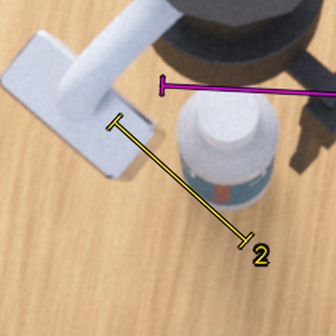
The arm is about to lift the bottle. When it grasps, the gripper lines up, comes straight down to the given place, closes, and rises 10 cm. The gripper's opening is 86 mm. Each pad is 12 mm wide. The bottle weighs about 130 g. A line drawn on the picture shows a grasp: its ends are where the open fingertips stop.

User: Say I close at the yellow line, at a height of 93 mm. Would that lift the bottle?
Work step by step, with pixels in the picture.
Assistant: Open fingertips: (114, 122) and (246, 240)
Way in: clear.
Between the pads: nothing. They close 14 mm to the side of it.
Answer: No
